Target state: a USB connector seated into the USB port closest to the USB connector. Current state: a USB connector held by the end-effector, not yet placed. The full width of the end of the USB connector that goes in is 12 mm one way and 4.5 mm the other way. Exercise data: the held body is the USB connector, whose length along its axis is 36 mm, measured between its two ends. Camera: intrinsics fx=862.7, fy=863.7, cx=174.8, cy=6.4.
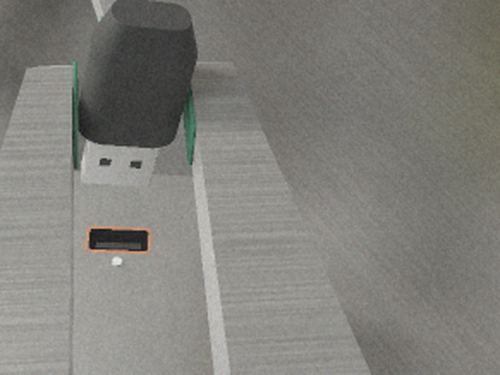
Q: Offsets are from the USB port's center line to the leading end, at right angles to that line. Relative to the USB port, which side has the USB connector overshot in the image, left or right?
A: Left
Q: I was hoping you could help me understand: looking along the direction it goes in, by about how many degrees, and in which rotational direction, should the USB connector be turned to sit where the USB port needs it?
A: 5° clockwise
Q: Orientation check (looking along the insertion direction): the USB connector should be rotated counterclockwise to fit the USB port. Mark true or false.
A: False
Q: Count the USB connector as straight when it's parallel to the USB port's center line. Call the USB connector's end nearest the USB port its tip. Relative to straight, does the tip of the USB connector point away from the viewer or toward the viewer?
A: toward
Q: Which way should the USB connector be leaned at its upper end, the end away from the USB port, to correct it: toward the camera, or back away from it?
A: Toward the camera
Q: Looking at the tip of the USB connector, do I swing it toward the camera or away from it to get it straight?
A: Away
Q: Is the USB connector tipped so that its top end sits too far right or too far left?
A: right
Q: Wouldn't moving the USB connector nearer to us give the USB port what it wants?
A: No
